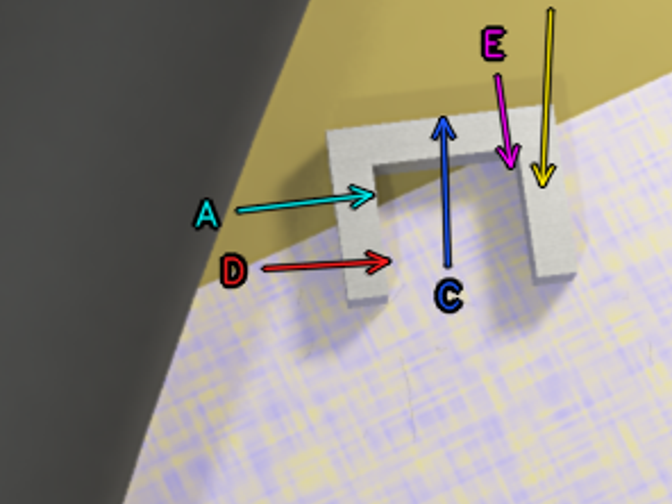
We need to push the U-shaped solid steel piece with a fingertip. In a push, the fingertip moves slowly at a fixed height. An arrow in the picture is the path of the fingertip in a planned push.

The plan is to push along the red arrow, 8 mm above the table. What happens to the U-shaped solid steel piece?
It slides, and turns counterclockwise by about 15° (seen from above).

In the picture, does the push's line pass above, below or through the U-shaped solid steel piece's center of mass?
Below it

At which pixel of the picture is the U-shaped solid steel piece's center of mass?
(447, 187)

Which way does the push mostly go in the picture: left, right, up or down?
right

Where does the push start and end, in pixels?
From (264, 268) to (386, 261)
